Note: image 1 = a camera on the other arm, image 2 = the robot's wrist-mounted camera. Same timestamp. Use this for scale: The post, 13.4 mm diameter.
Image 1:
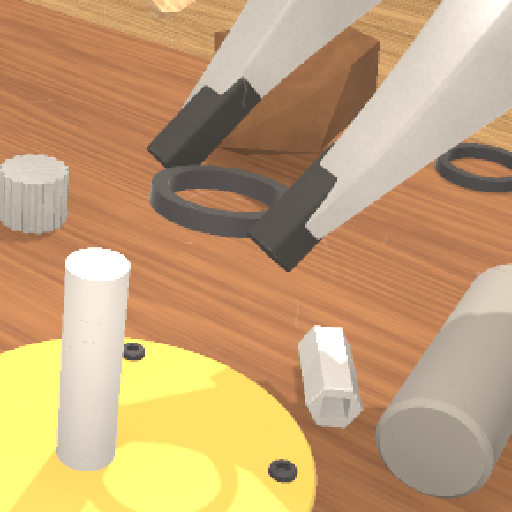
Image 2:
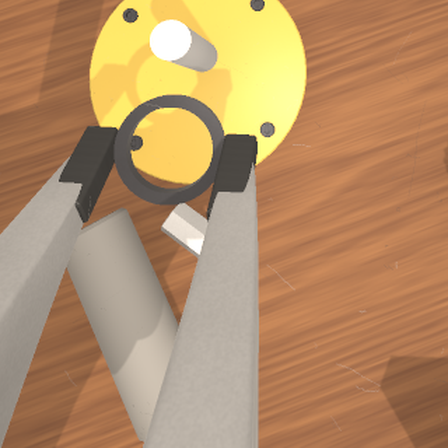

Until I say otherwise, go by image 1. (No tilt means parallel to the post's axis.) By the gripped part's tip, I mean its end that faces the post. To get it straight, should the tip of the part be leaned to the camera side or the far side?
Lean it 7° to the far side.
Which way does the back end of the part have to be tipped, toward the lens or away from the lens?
Toward the lens
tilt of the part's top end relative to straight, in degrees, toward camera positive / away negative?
-7°
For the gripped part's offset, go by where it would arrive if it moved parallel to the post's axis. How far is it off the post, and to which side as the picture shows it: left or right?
25 mm to the right
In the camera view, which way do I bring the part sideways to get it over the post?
To the left
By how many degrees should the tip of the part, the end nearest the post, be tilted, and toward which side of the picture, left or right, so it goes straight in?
3° to the right
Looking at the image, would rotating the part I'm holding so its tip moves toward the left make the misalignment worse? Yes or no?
Yes
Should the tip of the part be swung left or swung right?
It should be swung right.
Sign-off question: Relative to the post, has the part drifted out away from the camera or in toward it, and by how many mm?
Out away from the camera, 22 mm
